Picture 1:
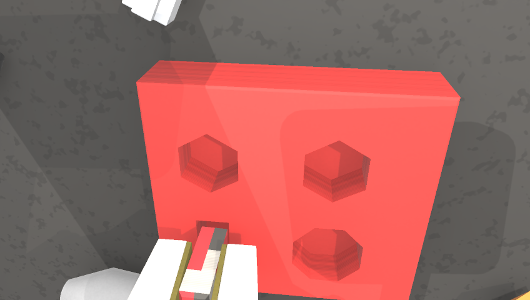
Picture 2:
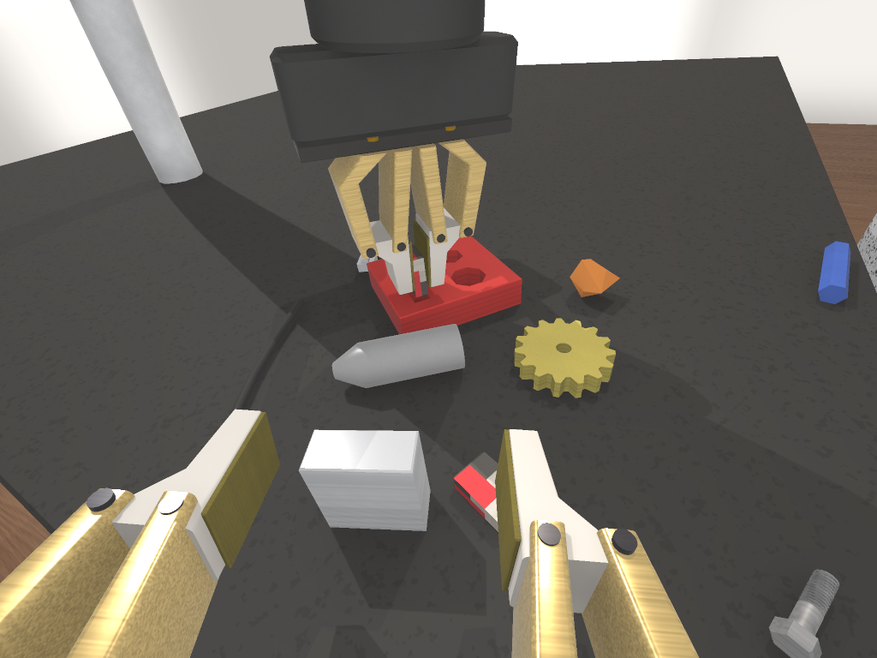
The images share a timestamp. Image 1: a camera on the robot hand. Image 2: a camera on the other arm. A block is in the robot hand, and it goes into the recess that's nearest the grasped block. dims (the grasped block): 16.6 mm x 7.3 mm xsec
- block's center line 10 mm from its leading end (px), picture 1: x=208, y=273
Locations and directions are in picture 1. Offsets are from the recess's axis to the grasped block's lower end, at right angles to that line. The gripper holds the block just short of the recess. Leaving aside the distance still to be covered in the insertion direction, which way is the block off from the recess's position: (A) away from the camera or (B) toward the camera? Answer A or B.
B
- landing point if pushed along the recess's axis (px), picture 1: x=216, y=244
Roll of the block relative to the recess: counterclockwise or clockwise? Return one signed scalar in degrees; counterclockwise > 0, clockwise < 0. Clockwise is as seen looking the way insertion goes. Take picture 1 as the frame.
-2
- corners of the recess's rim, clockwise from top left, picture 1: x=195, y=220, x=228, y=222, x=230, y=271, x=200, y=268
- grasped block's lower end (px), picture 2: x=417, y=289
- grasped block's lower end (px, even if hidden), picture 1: x=215, y=247
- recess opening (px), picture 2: x=416, y=292
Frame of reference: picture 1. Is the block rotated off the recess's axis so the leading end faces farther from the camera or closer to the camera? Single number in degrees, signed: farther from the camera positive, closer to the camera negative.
0
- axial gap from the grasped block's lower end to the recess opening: 0.0012 m
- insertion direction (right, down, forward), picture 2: [0.09, 0.77, 0.63]
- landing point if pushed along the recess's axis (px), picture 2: x=417, y=291
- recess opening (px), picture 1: x=213, y=246
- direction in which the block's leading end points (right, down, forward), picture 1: [0.11, -0.48, 0.87]
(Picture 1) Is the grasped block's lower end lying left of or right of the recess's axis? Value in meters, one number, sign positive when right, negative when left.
0.0006
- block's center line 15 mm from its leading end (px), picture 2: x=414, y=267
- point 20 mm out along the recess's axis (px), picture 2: x=412, y=262
